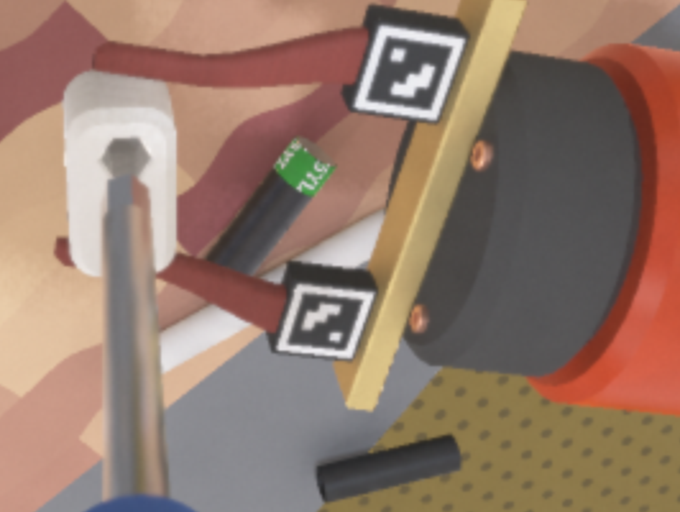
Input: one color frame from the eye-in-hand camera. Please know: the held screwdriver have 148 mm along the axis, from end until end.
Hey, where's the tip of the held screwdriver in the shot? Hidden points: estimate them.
x=125, y=193

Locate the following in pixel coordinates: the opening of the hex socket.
x=126, y=159

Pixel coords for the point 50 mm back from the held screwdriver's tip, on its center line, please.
x=132, y=390

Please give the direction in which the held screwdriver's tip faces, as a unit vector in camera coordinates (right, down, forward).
[-0.03, -0.60, 0.80]

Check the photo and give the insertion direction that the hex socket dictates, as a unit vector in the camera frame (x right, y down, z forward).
[-0.07, -0.61, 0.79]

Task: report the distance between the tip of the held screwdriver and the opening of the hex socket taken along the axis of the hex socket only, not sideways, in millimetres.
18.8 mm

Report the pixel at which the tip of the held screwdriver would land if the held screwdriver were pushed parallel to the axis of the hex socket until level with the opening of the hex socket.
x=118, y=134

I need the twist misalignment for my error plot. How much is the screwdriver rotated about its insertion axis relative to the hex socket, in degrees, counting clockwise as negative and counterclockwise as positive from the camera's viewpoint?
16°

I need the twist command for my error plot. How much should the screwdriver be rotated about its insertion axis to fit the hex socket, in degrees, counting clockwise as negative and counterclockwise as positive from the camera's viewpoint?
-16°

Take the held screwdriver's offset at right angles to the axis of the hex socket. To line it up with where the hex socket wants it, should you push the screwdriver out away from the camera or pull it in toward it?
Push out

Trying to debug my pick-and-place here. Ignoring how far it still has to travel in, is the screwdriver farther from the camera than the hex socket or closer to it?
Closer

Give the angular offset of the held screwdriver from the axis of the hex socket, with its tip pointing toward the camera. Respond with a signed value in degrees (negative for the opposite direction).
-1

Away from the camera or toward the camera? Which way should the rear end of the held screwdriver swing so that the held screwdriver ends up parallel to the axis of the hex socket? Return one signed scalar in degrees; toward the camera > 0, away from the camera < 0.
-1

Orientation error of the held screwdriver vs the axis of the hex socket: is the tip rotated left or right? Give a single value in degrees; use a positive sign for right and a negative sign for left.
2

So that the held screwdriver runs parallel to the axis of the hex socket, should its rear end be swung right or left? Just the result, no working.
right
